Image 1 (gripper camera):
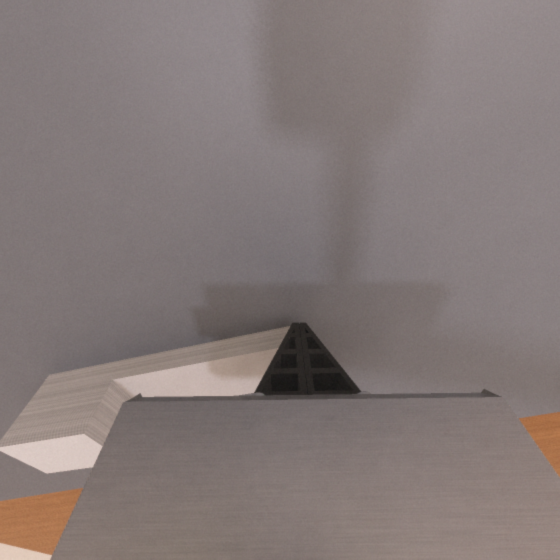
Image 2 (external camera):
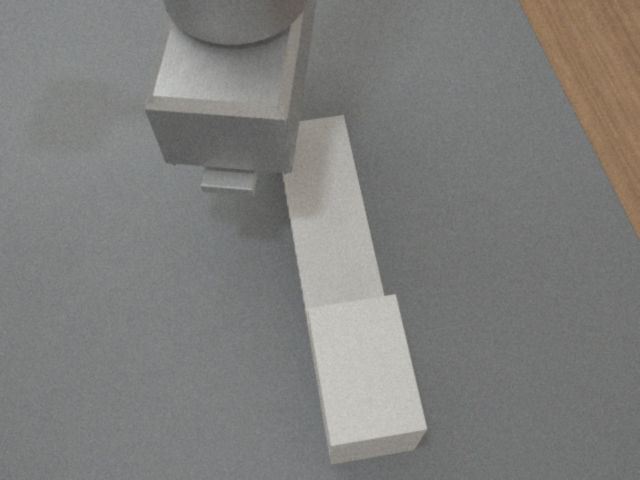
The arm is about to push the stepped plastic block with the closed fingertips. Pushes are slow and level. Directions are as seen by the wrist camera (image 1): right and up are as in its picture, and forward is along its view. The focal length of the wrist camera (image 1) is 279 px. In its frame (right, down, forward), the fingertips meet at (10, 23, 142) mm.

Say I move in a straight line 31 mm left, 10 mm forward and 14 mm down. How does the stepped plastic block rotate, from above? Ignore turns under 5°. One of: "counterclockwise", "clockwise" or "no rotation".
no rotation

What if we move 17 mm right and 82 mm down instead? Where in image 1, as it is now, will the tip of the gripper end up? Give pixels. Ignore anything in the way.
(332, 485)

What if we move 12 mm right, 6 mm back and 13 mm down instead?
(324, 354)

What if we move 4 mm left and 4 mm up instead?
(291, 317)
